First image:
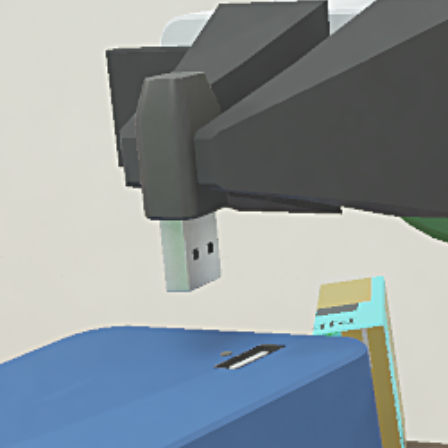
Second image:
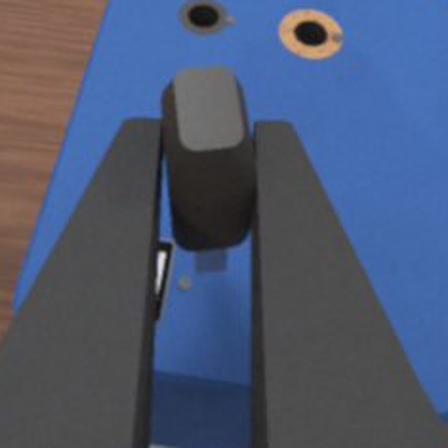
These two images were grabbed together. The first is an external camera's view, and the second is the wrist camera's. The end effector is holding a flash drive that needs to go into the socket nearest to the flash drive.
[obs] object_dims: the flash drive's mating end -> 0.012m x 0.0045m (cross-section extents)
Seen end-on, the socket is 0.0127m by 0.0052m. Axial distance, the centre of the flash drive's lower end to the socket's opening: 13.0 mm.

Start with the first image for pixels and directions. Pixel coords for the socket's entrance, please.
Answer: (249, 356)

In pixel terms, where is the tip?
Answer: (194, 284)

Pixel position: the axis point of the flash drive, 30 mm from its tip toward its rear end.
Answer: (176, 99)

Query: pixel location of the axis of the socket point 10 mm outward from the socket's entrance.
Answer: (239, 298)

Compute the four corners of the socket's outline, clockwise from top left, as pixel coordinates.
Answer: (214, 367), (262, 344), (285, 346), (236, 368)

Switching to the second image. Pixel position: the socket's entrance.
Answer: (149, 278)

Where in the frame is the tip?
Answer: (205, 231)

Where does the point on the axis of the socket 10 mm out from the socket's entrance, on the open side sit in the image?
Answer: (151, 249)

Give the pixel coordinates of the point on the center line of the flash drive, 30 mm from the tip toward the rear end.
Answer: (207, 123)

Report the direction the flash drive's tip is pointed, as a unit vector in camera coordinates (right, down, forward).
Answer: [-0.04, 0.61, 0.79]

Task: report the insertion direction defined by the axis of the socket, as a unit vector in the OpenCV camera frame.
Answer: [-0.11, 0.66, 0.75]

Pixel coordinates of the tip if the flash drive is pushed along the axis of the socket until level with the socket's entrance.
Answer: (199, 270)

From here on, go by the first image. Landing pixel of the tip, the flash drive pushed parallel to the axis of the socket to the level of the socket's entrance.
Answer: (208, 358)

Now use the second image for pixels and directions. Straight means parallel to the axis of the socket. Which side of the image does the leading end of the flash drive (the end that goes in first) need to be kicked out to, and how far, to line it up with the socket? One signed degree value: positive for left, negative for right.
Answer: 4°

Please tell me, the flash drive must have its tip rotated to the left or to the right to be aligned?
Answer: To the left.

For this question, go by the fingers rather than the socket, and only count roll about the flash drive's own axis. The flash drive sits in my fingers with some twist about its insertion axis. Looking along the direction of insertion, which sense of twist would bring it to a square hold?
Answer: Clockwise

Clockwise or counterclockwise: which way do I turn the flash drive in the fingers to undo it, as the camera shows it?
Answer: clockwise

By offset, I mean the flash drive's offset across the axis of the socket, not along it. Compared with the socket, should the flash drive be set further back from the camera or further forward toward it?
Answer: Further forward

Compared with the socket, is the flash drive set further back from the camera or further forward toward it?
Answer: Further back

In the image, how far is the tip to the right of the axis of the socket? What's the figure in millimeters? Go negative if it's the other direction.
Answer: 7.4

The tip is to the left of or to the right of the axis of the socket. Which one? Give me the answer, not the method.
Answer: right

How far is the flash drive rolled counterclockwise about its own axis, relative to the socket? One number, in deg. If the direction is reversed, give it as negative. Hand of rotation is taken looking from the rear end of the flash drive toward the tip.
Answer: 15

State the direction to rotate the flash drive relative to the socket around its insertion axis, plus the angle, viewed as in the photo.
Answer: clockwise, 15°

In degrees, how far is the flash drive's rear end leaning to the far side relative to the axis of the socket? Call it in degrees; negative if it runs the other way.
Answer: -4

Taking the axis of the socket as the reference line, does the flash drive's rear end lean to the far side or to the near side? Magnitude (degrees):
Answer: near side, 4°

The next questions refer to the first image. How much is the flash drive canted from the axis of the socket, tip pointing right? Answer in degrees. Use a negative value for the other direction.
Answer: -5
